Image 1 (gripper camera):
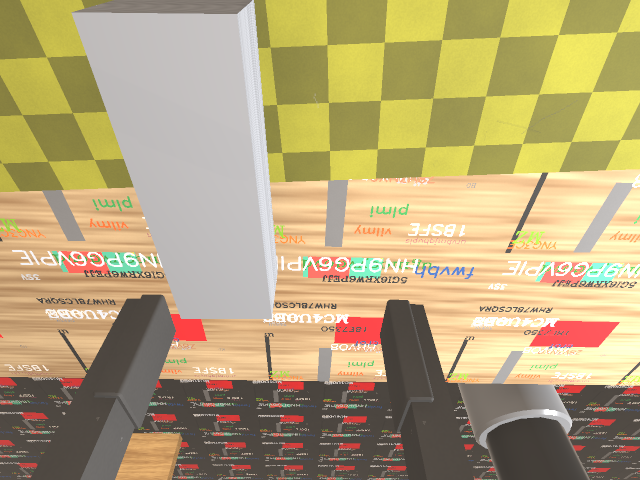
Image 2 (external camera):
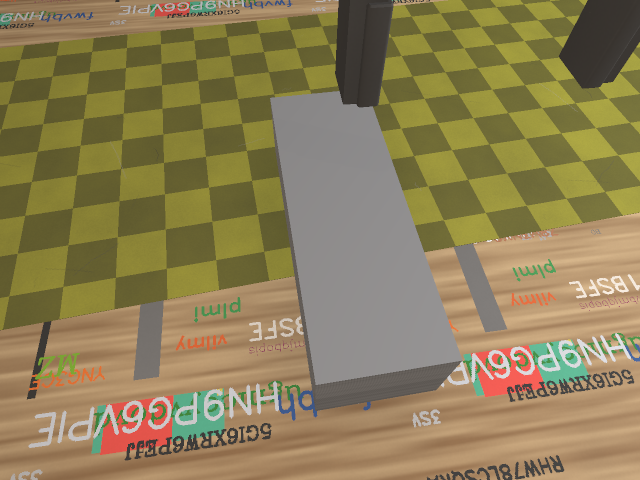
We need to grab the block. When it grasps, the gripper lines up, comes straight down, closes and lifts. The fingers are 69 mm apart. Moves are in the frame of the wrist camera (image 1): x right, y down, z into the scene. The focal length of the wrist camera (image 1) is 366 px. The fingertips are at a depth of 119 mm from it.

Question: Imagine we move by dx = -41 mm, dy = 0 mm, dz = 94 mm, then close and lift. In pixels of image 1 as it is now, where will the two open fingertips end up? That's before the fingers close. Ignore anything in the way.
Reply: (165, 281) and (284, 283)

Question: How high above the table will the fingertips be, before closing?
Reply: 26 mm

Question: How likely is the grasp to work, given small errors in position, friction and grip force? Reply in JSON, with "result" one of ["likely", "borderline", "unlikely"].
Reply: {"result": "likely"}

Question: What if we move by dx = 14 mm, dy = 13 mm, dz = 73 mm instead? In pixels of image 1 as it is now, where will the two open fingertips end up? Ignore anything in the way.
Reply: (254, 309) and (385, 312)

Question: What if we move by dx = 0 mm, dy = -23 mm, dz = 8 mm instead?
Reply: (179, 243) and (379, 248)
